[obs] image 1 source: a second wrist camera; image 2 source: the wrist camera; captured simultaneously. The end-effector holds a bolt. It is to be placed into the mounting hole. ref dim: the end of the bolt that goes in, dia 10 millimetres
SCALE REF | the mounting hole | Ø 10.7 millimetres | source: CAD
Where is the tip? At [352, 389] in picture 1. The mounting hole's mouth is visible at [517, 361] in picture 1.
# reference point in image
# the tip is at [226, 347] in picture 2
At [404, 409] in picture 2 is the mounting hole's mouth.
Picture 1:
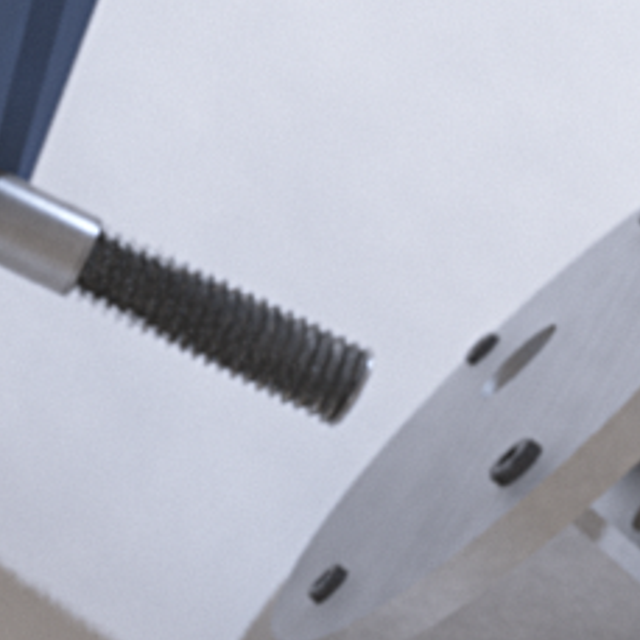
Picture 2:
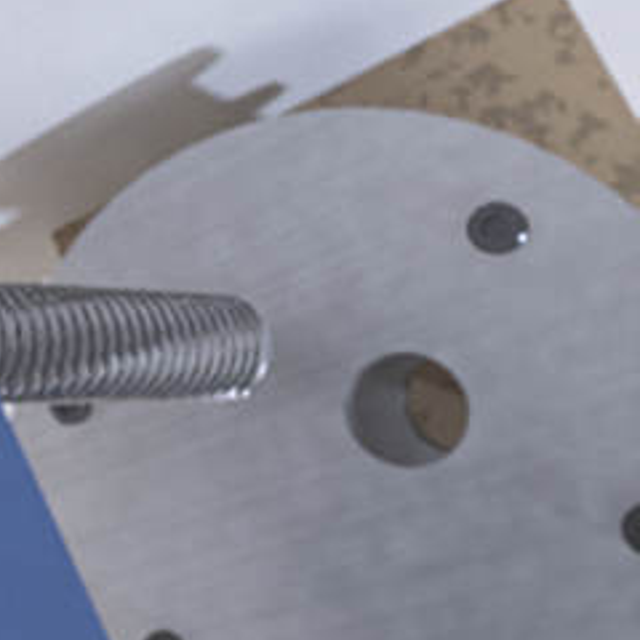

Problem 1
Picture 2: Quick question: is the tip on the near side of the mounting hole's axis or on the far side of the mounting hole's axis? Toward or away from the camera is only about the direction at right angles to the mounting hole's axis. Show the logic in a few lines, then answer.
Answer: Picture 2: tip at [226, 347], mounting hole at [404, 409]
Picture 1: tip at [352, 389], mounting hole at [517, 361]
Let g be the gap along the axis, d the offset away from picture 2's camera, and s the offset downward in picture 2
s ≈ -6.4 mm
In picture 2 it looks 13.3 mm out along the axis: 0.23 g + 0.97 d + 0.11 s = 13.3
In picture 1 it looks 10.3 mm out along the axis: 0.98 g - 0.11 d - 0.15 s = 10.3
Solving: g = 10.9 mm, d = 11.9 mm
Answer: far side
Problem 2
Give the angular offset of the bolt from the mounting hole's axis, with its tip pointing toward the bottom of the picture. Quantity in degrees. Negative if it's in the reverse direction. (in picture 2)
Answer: 1
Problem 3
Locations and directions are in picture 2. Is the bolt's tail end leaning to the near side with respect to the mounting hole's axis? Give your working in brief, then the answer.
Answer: Tip at [226, 347]
20 mm back along its center line: [75, 344]
If it were straight, that would be at [135, 345]
The difference has a component of 63.7 px to the far side
At about 11.44 px/mm, that's 63.7 / 11.44 = 5.6 mm
Its tail end leans asin(5.6 / 20) = 16° that way, so its tip points to the near side
Answer: no
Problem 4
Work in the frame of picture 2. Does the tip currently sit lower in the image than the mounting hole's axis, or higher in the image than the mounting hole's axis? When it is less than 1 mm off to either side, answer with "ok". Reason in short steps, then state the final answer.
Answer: Tip at [226, 347], mounting hole at [404, 409]
Gap along the axis ≈ 10.8 mm
Pushed straight in, it lands at [265, 348]
Its miss has a component of 67.3 px toward the top of the picture
Scale that way ≈ 10.46 px/mm
Offset = 67.3 / 10.46 = 6.4 mm
Answer: higher
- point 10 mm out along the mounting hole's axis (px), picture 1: [446, 300]
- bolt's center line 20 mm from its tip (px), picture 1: [191, 311]
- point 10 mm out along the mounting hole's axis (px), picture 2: [375, 413]
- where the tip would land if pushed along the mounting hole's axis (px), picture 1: [426, 453]
